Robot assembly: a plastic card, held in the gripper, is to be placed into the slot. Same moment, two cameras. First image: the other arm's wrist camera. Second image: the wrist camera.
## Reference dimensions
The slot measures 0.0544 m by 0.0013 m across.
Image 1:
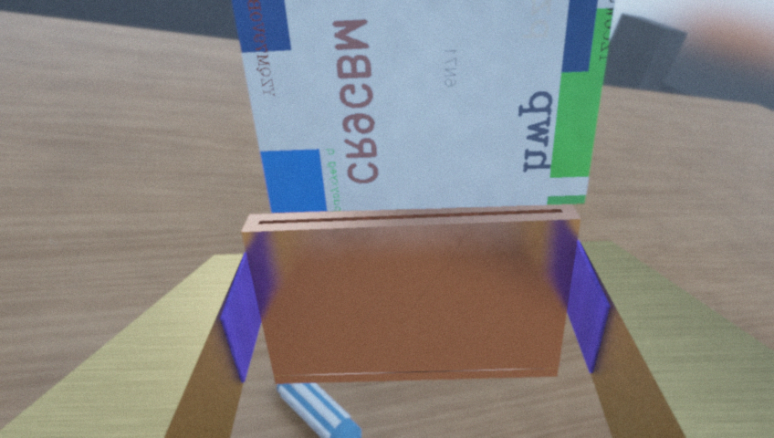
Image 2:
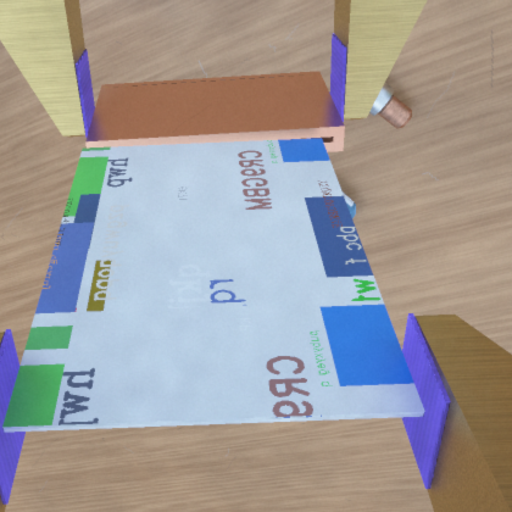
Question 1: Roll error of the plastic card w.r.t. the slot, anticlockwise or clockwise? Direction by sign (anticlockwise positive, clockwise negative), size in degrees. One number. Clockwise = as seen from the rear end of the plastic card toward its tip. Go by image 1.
-1
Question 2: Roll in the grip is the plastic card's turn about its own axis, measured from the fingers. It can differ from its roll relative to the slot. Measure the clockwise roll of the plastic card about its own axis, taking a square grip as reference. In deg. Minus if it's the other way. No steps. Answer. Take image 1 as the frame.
0
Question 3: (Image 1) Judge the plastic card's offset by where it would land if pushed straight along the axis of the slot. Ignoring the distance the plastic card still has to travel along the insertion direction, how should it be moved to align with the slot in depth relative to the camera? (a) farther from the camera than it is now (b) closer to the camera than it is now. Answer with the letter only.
a
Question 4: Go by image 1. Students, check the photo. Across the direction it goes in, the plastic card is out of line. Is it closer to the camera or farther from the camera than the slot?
Closer
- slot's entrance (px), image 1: (408, 216)
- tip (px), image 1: (425, 208)
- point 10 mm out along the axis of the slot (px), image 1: (406, 165)
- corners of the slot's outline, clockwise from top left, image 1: (264, 220), (555, 209), (557, 212), (263, 224)
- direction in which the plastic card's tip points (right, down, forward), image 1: [0.05, 0.86, 0.50]
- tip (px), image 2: (202, 144)
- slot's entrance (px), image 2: (215, 146)
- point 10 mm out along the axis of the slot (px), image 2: (216, 165)
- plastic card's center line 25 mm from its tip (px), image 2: (204, 196)
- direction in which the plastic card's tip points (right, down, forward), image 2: [-0.01, -0.58, 0.81]
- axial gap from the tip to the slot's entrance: 3 mm
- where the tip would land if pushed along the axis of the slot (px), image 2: (201, 139)
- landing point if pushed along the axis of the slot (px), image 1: (425, 221)
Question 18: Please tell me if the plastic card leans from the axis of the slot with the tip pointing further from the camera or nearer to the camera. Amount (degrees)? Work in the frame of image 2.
0°
